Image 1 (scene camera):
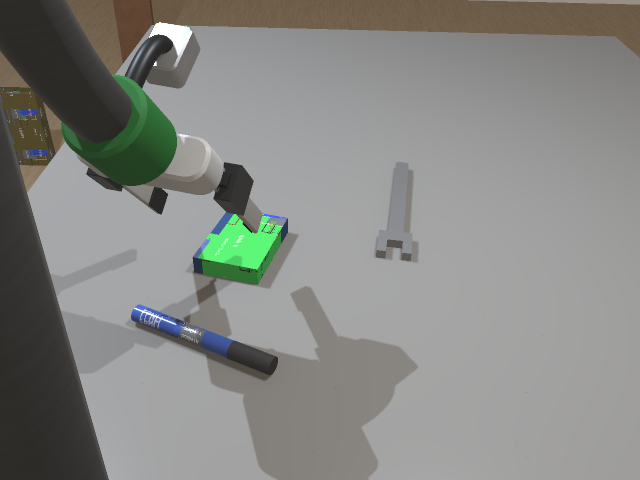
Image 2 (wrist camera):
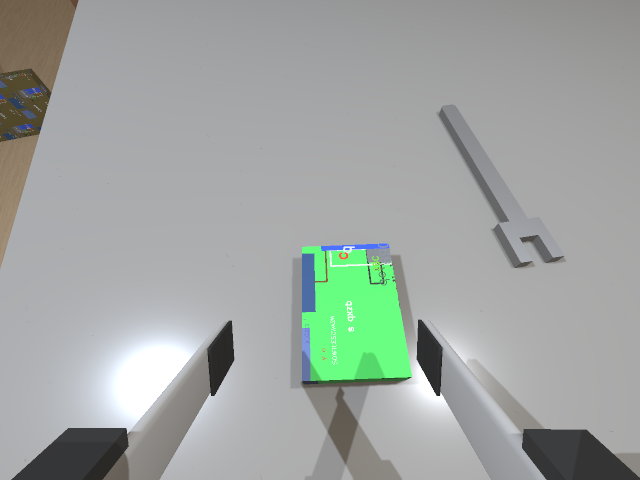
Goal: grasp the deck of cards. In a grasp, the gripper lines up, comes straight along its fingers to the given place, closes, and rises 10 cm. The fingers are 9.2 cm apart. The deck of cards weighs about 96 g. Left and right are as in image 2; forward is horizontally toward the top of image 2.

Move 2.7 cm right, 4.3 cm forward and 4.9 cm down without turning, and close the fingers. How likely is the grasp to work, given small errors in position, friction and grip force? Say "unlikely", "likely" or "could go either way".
likely

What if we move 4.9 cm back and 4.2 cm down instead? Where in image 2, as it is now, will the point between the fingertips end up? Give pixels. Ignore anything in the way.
(326, 452)

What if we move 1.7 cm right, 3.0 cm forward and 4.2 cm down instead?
(349, 308)
